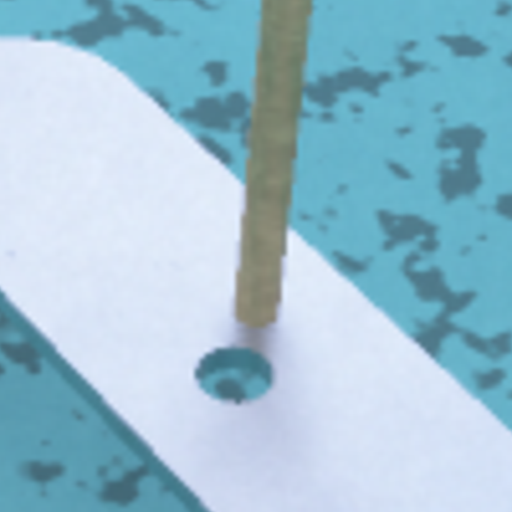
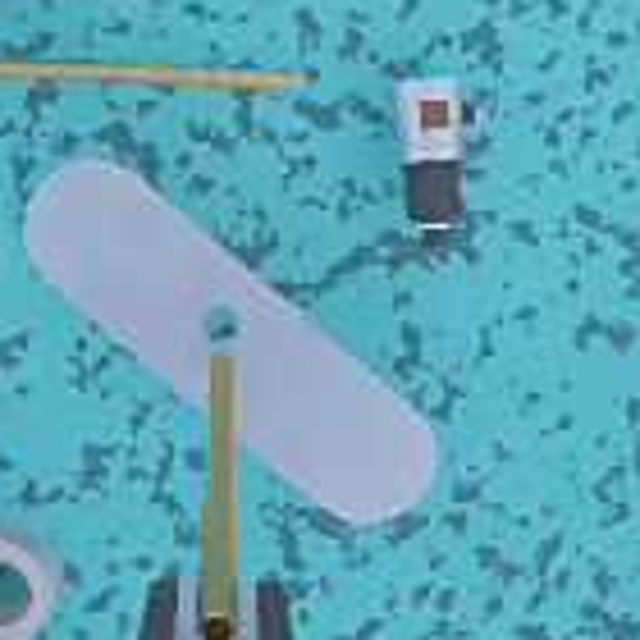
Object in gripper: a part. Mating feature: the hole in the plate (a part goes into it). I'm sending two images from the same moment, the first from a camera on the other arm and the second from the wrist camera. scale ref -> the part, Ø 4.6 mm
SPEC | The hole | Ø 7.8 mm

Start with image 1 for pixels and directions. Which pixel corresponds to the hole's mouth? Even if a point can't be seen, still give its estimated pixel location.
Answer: [234, 374]

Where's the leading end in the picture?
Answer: [255, 312]

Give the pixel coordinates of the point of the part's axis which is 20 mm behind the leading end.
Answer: [272, 151]

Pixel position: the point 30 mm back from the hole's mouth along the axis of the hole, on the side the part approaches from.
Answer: [245, 139]

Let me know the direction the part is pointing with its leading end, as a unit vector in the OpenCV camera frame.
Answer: [-0.03, 0.80, 0.60]

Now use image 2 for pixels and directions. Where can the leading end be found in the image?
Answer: [221, 363]

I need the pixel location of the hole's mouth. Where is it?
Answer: [222, 323]

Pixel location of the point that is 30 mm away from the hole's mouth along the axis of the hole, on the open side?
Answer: [225, 349]

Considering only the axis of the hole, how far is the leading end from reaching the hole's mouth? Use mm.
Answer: 0.6 mm

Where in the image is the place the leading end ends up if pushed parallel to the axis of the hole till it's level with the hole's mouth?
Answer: [221, 362]

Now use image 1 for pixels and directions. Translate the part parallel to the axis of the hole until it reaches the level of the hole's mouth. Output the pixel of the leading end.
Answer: [255, 317]

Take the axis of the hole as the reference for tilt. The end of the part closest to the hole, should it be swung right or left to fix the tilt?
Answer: It should be swung right.

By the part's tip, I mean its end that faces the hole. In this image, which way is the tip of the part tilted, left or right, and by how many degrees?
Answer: Left, 2 degrees

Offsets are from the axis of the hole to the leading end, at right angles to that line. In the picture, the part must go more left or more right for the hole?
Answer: More left

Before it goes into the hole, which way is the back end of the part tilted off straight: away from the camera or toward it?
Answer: The back end is tilted 4° away from the camera.

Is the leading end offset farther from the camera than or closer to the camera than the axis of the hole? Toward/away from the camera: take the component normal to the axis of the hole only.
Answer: Farther
